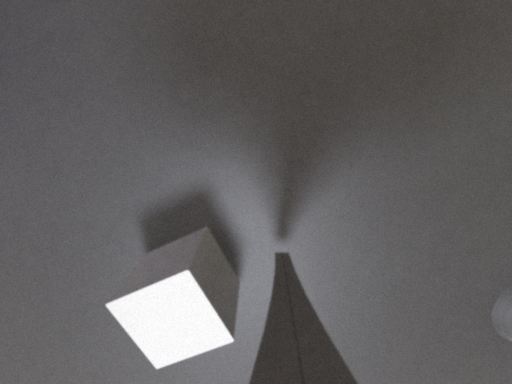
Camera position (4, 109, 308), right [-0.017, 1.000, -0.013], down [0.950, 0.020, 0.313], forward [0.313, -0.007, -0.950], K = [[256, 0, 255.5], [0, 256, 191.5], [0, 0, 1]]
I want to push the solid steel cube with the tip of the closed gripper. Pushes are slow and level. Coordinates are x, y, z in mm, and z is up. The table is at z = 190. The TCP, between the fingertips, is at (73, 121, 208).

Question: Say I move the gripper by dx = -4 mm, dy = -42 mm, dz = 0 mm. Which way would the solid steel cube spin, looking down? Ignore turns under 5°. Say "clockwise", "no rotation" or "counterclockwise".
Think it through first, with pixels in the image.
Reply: The push goes from (281, 266) to (189, 257).
In the image, it goes mostly left.
The center of mass is at (184, 291).
The push's line passes above the center of mass.
Pushing left, above the center of mass, turns it counterclockwise.
Answer: counterclockwise
